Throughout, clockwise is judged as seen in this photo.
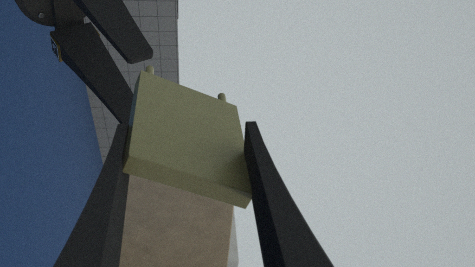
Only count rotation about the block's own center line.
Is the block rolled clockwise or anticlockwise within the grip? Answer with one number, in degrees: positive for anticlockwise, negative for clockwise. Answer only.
-24
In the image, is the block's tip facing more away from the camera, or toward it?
away
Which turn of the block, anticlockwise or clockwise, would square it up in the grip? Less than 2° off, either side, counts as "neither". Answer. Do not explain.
anticlockwise
